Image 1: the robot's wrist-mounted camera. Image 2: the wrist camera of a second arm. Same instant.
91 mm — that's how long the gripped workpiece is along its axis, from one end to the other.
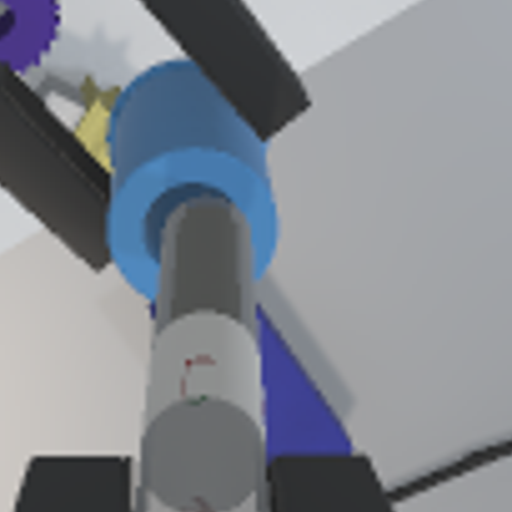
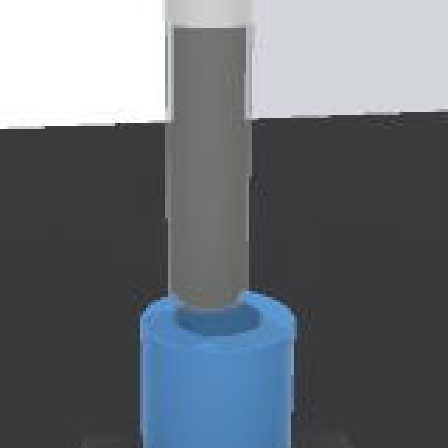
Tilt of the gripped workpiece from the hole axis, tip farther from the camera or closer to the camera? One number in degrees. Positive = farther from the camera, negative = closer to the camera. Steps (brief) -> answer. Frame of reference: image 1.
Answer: Tip at (207, 237)
50 mm back along its center line: (204, 382)
If it were straight, that would be at (221, 404)
The difference has a component of 23.1 px closer to the camera
At about 8.01 px/mm, that's 23.1 / 8.01 = 2.9 mm
Its tail end leans asin(2.9 / 50) = 3° that way, so its tip points farther from the camera
=> 3

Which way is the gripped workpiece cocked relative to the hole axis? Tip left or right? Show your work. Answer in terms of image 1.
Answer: Tip at (207, 237)
50 mm back along its center line: (204, 382)
If it were straight, that would be at (221, 404)
The difference has a component of 14.9 px left
At about 8.68 px/mm, that's 14.9 / 8.68 = 1.7 mm
Its tail end leans asin(1.7 / 50) = 2° that way, so its tip points right
=> right
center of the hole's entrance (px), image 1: (193, 231)
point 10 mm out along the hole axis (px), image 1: (194, 257)
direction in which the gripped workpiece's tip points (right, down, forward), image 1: [-0.01, -0.17, 0.99]
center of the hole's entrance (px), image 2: (217, 316)
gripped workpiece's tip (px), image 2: (207, 298)
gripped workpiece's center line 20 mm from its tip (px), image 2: (208, 184)
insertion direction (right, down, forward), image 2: [-0.01, 0.96, 0.27]
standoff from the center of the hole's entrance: 2.7 mm
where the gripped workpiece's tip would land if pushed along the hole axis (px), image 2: (207, 313)
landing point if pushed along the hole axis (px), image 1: (206, 229)

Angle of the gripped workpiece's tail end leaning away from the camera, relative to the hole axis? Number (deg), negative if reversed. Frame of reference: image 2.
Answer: -4

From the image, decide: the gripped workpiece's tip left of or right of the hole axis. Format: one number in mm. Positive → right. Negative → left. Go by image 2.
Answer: -1.7
